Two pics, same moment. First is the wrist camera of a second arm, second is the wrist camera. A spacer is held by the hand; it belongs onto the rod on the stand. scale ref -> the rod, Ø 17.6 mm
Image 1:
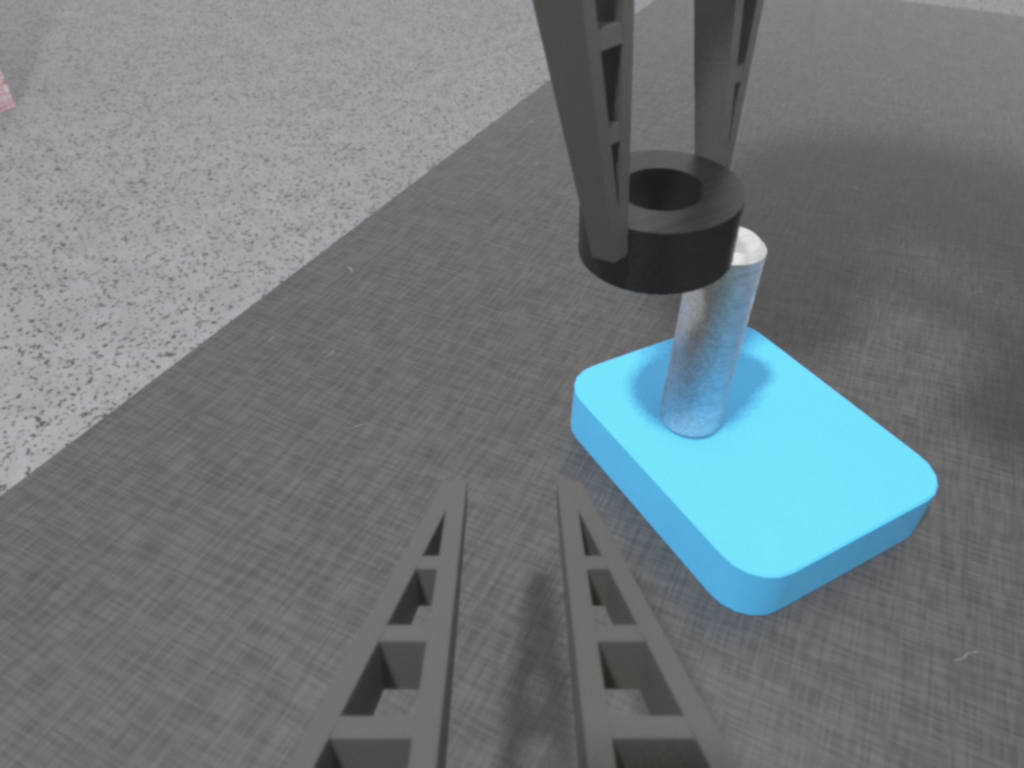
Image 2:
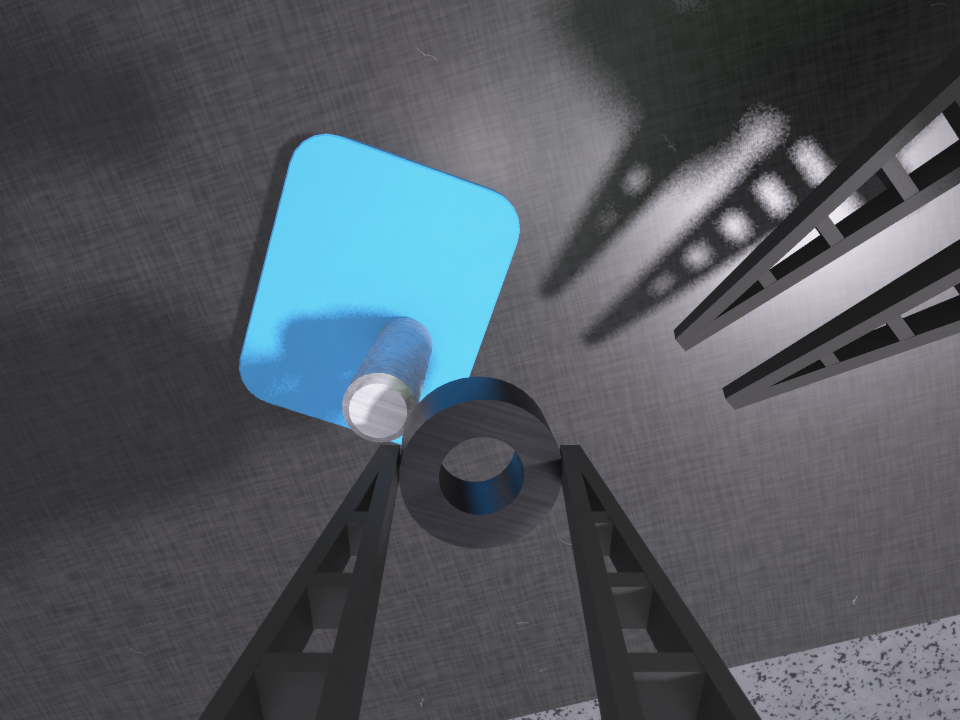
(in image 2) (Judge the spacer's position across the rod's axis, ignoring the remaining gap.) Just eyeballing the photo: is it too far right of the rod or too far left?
It's too far right.

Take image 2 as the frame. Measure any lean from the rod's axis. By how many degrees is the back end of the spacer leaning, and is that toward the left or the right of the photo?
5°, toward the right.

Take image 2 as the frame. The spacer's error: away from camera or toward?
Away from the camera.

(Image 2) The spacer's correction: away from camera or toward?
Toward the camera.
